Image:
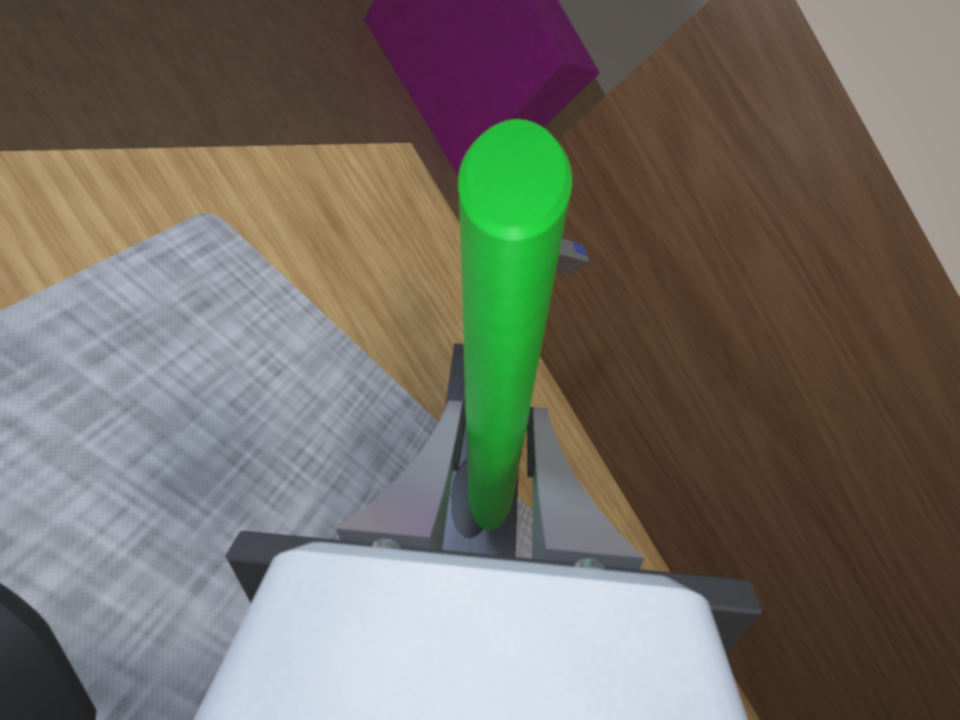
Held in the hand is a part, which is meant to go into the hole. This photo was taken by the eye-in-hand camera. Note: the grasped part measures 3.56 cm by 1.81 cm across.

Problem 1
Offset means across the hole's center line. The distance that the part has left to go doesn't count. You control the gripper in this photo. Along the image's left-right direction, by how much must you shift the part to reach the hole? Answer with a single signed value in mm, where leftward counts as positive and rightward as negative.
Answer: +8 mm
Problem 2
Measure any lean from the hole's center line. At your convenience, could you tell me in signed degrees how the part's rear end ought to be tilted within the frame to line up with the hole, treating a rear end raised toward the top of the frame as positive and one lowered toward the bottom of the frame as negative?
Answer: -6°
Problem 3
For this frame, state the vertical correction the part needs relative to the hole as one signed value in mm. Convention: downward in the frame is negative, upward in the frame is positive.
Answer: +2 mm
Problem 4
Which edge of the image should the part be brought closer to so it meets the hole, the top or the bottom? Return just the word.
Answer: top
